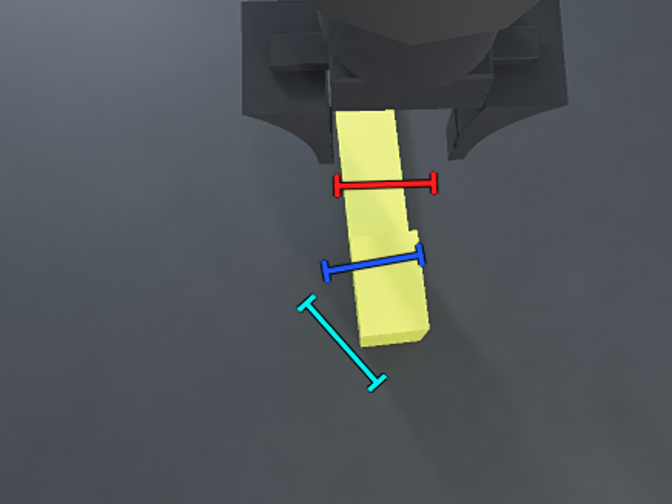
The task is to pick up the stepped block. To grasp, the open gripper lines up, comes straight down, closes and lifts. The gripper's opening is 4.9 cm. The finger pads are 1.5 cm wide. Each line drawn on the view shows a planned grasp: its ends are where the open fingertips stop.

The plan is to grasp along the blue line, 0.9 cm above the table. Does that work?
Yes
